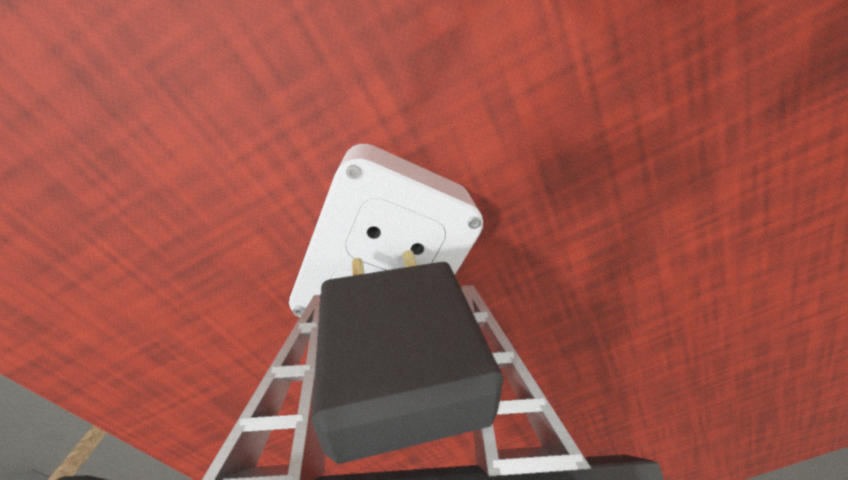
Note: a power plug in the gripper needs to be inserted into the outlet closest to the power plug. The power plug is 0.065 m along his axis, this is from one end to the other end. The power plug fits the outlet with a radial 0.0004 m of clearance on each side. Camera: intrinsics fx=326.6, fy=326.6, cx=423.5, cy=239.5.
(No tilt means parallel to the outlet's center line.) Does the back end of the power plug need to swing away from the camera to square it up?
No
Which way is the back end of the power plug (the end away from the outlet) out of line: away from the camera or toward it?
Away from the camera
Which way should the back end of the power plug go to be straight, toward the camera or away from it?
Toward the camera, by 3°.
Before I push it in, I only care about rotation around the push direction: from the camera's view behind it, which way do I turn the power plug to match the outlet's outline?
Clockwise
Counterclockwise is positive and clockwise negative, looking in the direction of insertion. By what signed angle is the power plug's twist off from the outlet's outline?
+28°
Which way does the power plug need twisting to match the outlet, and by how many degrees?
Clockwise, 28°
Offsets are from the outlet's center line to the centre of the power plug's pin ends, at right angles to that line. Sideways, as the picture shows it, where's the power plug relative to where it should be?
Too far left
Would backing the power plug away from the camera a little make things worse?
Yes
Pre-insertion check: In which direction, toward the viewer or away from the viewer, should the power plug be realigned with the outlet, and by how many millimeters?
Toward the viewer, 2 mm
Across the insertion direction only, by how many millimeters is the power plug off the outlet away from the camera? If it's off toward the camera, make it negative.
+2 mm
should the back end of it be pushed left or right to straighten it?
left
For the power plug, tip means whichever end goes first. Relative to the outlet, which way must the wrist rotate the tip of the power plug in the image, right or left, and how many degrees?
Right, 8 degrees
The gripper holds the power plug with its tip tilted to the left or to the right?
The tip is tilted to the left.
